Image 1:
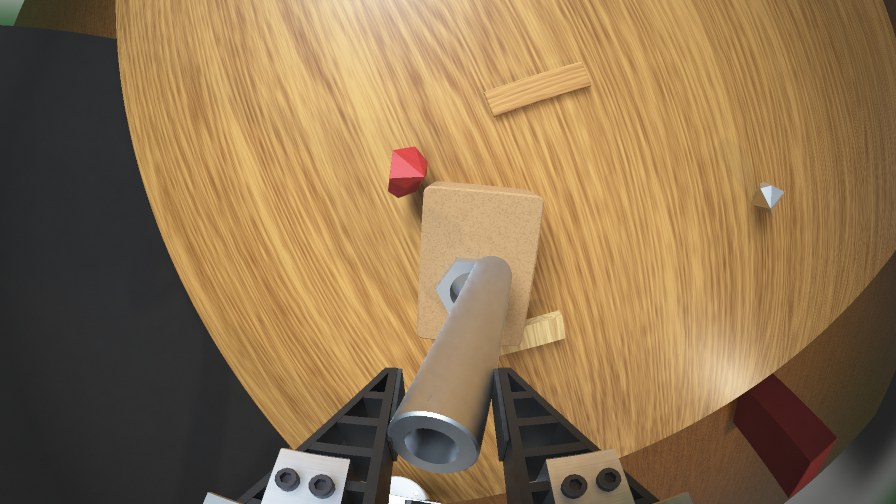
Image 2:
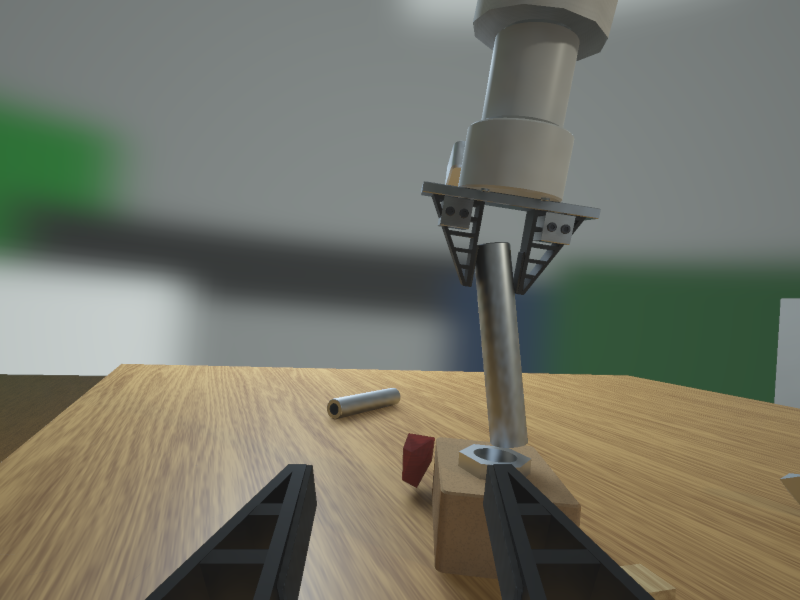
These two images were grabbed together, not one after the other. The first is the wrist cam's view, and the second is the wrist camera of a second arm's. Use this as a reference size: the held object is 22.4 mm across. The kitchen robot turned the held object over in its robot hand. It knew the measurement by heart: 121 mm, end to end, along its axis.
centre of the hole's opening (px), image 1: (471, 292)
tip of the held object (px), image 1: (491, 275)
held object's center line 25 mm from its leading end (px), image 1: (486, 292)
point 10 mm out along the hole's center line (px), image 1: (471, 299)
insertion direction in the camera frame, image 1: [0.07, -0.28, 0.96]
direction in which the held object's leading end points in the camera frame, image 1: [0.23, -0.27, 0.94]
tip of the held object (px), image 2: (508, 442)
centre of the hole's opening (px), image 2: (495, 455)
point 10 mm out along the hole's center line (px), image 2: (496, 437)
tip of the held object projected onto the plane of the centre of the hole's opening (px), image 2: (508, 449)
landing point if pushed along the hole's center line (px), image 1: (491, 272)
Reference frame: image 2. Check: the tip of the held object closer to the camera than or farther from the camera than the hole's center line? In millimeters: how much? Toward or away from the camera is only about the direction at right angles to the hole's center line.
15.0 mm farther
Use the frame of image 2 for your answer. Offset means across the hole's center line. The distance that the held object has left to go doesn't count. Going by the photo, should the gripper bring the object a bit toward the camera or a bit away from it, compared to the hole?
A bit toward the camera, 15.0 mm.
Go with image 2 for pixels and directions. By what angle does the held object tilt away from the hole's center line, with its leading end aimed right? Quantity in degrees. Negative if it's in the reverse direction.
9
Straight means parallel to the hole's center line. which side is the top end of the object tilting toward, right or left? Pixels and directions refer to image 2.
left
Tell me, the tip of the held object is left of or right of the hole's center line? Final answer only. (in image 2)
right
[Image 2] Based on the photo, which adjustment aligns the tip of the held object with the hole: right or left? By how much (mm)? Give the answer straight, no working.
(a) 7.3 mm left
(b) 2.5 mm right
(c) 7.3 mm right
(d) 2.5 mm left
a
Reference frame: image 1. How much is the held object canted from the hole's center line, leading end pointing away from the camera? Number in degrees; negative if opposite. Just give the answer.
1
